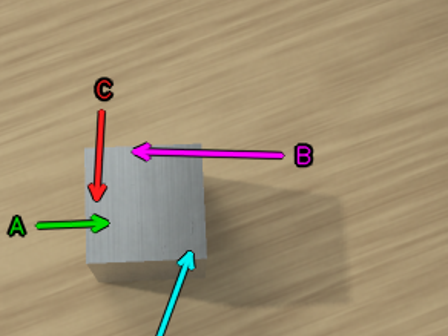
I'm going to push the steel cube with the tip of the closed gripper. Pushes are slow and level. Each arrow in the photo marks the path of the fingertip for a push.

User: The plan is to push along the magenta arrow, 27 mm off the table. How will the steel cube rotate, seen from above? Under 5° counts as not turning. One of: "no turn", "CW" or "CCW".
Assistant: CCW

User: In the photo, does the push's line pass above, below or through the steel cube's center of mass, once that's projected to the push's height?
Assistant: Above it

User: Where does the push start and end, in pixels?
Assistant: From (281, 155) to (135, 151)
